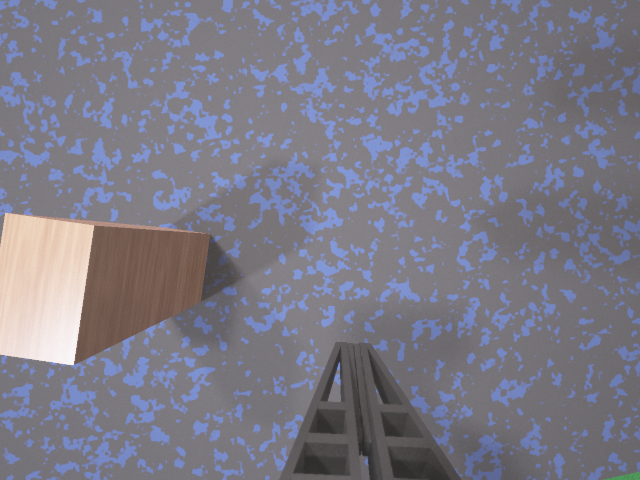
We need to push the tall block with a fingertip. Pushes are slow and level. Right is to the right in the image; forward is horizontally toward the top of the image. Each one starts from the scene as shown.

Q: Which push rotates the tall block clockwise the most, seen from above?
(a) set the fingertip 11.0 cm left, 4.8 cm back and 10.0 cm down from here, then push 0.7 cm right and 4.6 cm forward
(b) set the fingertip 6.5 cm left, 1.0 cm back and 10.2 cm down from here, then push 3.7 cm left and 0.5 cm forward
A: (b)
